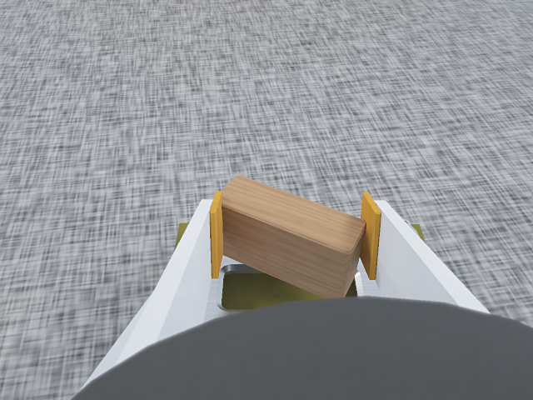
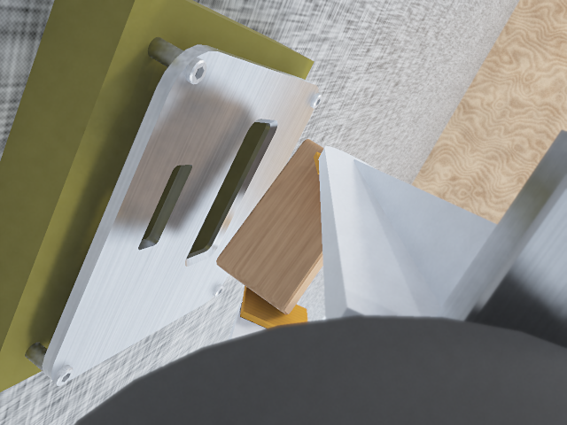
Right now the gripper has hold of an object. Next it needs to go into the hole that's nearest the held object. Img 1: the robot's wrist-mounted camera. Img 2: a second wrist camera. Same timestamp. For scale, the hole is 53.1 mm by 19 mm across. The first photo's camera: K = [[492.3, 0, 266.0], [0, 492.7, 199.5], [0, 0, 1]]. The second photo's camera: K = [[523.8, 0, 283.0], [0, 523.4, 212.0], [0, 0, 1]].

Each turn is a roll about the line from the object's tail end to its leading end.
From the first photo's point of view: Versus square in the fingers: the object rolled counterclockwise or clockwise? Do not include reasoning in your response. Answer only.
clockwise

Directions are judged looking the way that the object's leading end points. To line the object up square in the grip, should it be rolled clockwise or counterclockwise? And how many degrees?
27° counterclockwise
